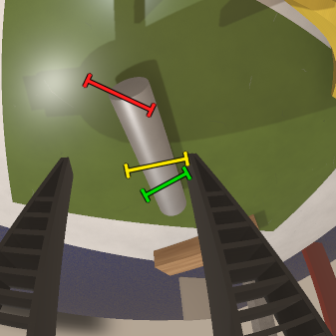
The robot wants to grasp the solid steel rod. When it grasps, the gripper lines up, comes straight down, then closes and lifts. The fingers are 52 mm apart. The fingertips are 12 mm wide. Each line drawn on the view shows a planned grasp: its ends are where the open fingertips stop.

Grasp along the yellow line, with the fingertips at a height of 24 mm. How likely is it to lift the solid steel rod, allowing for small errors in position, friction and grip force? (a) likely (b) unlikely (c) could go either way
b
